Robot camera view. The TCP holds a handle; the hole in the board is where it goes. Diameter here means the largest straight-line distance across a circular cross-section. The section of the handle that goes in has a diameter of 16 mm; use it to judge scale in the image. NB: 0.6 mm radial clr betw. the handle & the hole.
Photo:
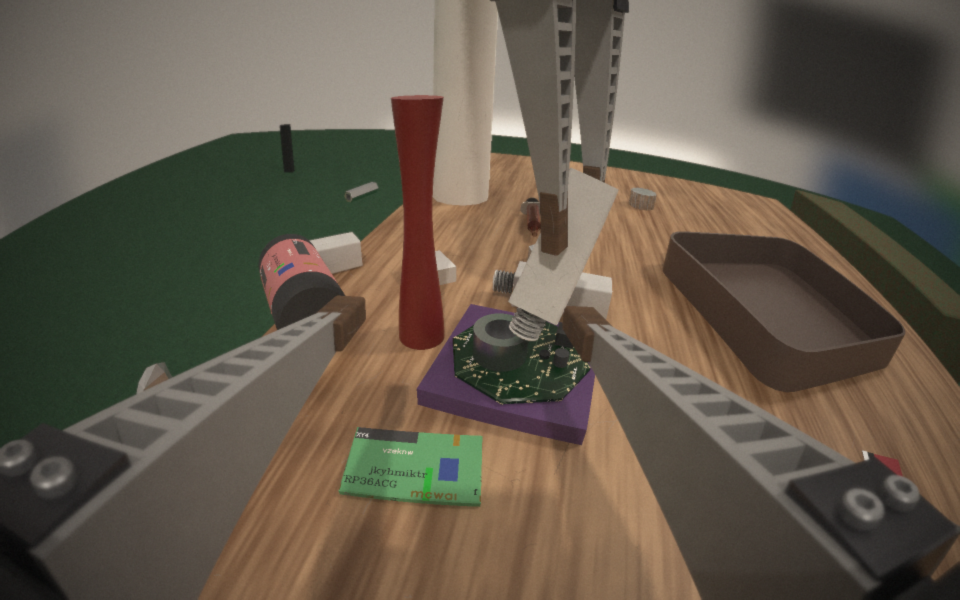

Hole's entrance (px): [501, 329]
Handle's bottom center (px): [523, 332]
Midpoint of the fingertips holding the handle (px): [575, 231]
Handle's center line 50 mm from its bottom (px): [567, 239]
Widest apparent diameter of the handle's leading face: 30 px
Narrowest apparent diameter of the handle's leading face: 11 px
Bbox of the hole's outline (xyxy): [484, 319, 518, 339]
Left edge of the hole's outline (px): [484, 327]
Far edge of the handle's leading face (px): [522, 326]
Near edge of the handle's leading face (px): [523, 339]
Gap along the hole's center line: 5.0 mm
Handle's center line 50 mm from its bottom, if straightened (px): [534, 237]
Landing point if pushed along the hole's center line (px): [522, 341]
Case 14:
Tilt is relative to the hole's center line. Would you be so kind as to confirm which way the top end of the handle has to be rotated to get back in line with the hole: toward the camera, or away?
Toward
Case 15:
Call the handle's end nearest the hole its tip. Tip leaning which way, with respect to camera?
Toward the camera.
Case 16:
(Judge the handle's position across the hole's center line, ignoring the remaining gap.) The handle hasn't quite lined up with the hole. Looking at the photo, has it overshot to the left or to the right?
It has overshot to the right.
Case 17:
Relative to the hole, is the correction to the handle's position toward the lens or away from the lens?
Away from the lens
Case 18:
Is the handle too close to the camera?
Yes.
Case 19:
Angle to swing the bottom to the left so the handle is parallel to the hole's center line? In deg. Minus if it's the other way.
-17.9
